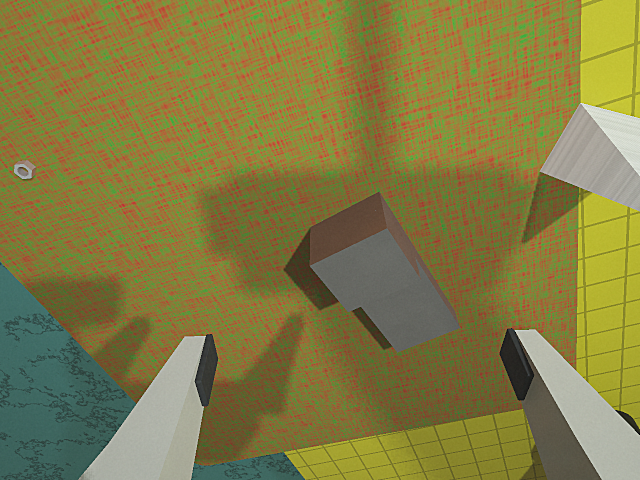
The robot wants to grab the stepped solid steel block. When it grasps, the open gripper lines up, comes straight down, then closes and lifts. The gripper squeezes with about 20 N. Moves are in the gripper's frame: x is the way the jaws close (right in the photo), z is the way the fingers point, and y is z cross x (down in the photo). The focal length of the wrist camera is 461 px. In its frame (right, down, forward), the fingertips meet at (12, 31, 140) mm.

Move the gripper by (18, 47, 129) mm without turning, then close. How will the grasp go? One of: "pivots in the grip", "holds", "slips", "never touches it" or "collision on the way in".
slips
